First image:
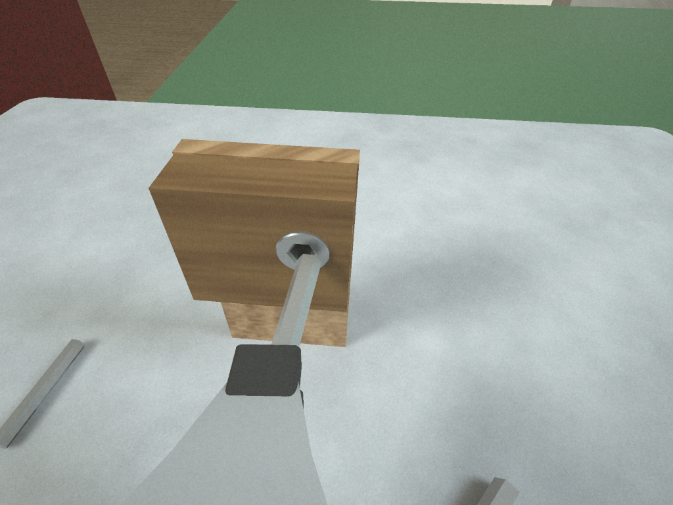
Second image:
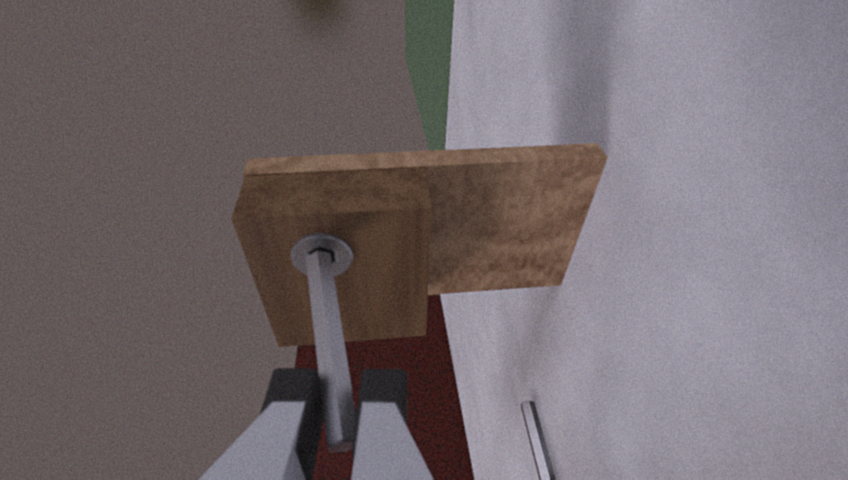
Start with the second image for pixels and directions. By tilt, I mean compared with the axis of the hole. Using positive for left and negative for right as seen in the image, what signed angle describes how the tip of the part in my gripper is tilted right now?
10°
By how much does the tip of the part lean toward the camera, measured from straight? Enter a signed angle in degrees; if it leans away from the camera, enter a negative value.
4°
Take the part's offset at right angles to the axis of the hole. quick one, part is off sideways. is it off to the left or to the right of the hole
to the left
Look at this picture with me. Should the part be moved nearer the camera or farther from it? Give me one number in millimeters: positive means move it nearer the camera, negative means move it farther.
-2.5 mm
